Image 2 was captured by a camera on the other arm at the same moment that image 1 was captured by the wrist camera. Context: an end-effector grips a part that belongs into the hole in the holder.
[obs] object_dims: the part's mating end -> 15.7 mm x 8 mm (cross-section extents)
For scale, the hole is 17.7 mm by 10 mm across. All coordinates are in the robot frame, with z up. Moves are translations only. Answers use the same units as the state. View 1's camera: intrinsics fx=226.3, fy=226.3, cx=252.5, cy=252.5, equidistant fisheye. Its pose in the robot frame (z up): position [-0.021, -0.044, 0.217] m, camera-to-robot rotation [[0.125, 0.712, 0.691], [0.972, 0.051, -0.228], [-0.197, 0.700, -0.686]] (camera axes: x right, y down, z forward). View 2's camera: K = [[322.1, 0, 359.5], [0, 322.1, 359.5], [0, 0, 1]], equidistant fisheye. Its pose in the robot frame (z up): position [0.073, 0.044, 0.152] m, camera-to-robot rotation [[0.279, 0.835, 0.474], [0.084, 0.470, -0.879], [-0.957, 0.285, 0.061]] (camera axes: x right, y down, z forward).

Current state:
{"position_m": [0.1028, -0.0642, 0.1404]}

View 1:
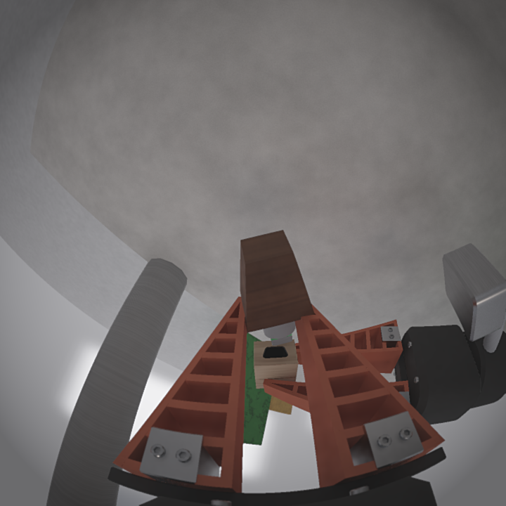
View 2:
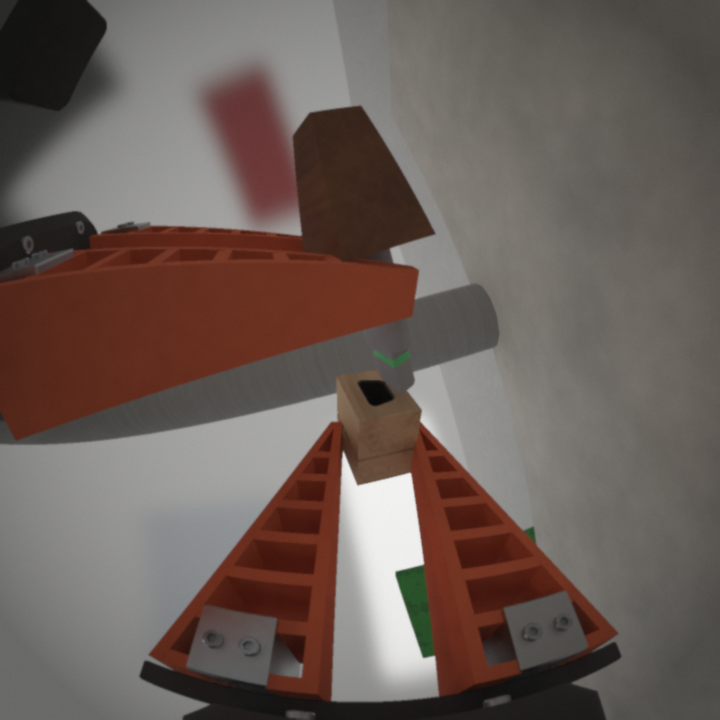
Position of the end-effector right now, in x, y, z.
[0.1028, -0.0642, 0.1404]
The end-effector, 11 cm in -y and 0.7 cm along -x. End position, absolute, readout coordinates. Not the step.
[0.0958, -0.1742, 0.1404]
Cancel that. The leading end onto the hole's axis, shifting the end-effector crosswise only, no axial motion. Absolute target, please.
[0.1003, -0.0677, 0.1482]
